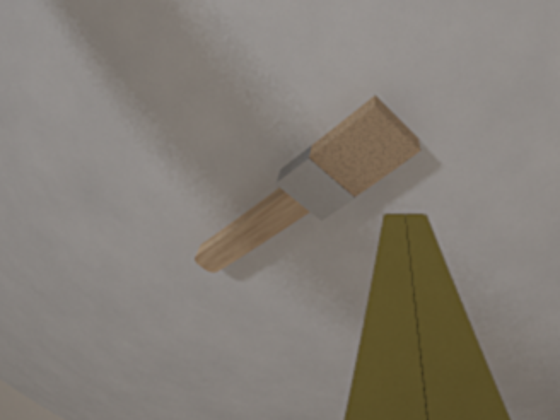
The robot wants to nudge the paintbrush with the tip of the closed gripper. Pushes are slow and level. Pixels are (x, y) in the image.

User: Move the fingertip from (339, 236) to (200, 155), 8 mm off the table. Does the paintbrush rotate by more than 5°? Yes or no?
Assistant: Yes

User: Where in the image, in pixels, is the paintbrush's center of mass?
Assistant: (298, 196)

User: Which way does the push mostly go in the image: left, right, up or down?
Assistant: left
